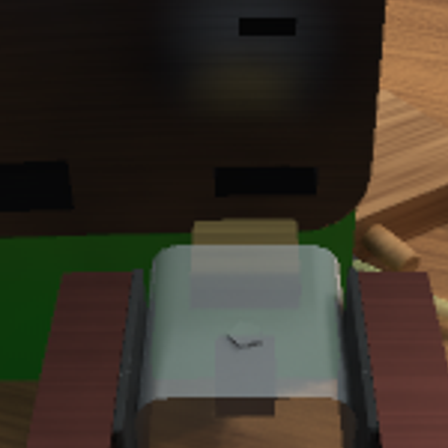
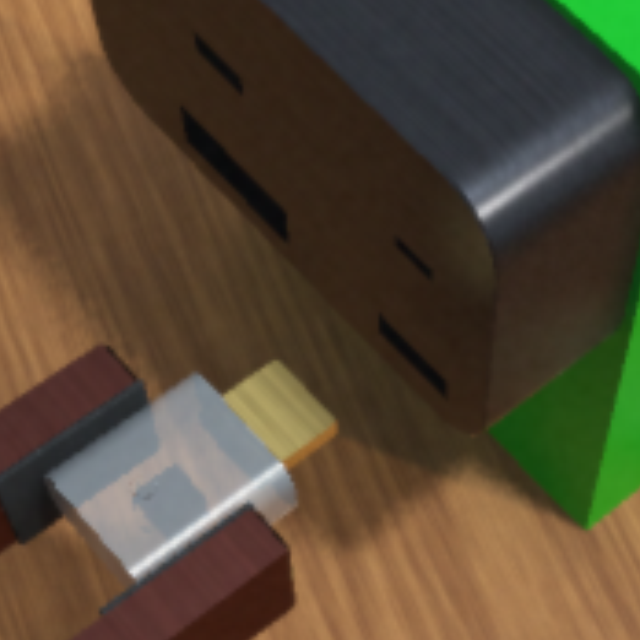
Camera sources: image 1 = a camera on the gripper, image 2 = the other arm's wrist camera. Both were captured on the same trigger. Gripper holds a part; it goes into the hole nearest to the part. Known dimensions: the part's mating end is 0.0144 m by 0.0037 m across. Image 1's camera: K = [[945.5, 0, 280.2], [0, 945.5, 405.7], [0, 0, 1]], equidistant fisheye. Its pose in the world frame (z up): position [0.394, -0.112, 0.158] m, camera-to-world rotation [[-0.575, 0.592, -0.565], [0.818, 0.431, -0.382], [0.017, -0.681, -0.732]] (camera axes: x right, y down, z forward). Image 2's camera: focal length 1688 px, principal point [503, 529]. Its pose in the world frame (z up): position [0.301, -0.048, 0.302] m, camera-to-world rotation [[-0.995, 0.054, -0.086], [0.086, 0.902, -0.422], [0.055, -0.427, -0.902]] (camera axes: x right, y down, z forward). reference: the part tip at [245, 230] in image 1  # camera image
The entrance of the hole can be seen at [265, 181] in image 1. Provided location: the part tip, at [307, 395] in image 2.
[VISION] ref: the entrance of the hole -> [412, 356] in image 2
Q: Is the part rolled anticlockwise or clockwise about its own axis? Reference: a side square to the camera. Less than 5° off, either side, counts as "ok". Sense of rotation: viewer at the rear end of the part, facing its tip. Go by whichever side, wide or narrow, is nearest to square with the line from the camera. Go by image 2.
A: anticlockwise
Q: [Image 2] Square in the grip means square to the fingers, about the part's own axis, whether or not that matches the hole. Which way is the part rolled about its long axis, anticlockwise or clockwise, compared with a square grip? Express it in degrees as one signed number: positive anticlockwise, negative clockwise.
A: 0.0
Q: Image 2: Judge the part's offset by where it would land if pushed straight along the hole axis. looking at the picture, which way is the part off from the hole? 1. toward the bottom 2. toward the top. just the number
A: 2
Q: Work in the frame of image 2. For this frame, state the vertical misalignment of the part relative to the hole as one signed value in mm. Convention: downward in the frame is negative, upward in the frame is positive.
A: +4.5 mm
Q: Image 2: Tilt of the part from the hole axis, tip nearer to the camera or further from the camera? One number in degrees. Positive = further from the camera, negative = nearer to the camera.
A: 0.0
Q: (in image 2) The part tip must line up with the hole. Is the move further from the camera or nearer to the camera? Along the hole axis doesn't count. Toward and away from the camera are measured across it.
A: further
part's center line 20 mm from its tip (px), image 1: [245, 324]
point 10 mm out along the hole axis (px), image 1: [267, 217]
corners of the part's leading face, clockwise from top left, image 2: [278, 359], [335, 420], [336, 431], [280, 371]
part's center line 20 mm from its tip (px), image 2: [201, 471]
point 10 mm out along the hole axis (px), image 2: [363, 392]
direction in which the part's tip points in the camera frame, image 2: [0.75, -0.58, 0.32]
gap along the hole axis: 18.2 mm
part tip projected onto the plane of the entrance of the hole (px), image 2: [399, 330]
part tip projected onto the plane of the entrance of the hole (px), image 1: [245, 161]
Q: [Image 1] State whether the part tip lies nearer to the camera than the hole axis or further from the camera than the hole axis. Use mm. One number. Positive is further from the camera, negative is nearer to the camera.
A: -3.8
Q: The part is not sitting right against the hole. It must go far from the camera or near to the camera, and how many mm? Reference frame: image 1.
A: Far from the camera, by 3.8 mm.
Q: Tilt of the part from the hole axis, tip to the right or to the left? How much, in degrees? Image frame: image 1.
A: 0.0°
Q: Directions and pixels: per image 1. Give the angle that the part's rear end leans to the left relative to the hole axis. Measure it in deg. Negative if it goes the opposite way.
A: 0.0
